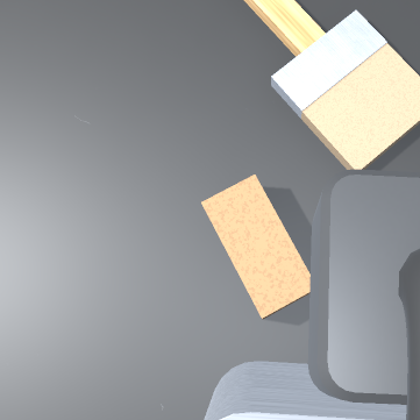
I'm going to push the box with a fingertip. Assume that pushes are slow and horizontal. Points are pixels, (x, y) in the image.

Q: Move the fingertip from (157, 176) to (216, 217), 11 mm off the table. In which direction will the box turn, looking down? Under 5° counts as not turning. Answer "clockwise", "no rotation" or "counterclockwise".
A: no rotation
